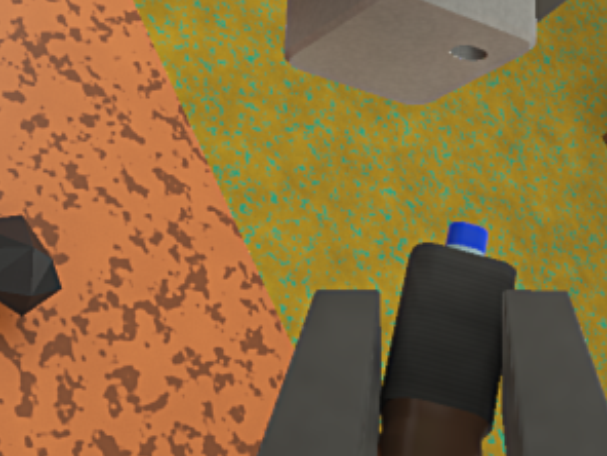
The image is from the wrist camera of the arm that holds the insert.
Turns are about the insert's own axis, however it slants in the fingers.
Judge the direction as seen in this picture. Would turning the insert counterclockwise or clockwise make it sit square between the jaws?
counterclockwise

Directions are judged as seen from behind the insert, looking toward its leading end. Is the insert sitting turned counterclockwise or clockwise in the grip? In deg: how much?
clockwise, 13°

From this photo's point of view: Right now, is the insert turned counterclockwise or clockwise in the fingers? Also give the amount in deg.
clockwise, 13°
